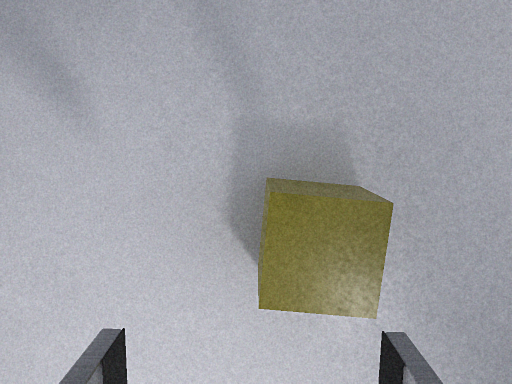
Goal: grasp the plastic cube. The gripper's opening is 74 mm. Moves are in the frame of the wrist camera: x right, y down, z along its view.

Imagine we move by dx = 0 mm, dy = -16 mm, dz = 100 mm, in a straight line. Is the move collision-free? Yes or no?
No

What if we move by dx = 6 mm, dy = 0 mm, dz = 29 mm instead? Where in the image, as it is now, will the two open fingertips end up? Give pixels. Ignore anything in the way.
(169, 323) and (370, 325)

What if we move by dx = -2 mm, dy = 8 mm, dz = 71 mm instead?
(173, 308) and (327, 310)
